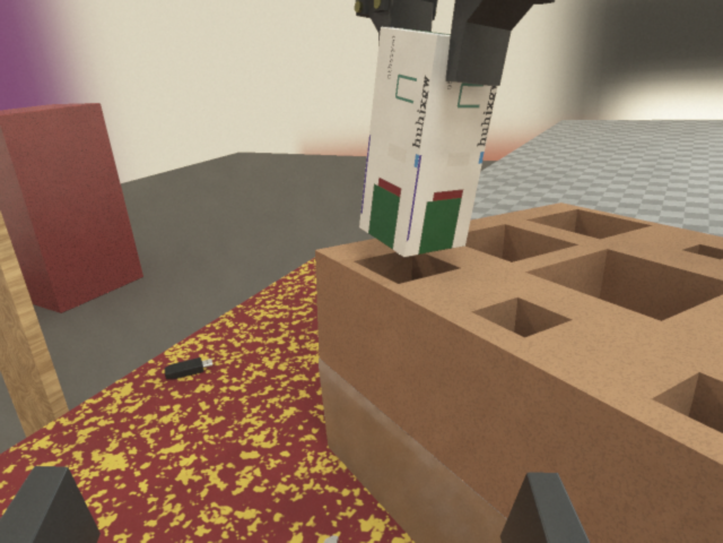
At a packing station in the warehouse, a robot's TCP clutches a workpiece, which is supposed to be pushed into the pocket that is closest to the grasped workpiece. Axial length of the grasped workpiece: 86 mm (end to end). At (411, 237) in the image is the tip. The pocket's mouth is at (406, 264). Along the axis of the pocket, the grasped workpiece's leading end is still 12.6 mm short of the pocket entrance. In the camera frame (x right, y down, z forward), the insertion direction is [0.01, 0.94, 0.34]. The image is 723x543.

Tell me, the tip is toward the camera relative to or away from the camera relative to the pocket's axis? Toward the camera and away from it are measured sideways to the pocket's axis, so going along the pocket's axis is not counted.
away
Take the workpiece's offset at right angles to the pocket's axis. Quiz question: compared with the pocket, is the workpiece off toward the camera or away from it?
Away from it
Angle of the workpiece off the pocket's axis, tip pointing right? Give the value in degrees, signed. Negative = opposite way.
-7
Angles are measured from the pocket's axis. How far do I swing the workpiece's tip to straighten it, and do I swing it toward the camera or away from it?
5°, toward the camera
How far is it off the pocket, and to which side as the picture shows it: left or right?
2.0 mm to the right
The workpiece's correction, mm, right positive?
-2.0 mm
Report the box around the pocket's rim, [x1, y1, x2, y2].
[352, 248, 461, 284]
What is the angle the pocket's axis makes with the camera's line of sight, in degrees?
71
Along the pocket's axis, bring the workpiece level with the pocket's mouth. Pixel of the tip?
(410, 262)
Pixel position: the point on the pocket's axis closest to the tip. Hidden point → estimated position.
(406, 238)
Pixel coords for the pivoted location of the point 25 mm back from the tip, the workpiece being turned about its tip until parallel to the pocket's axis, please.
(412, 182)
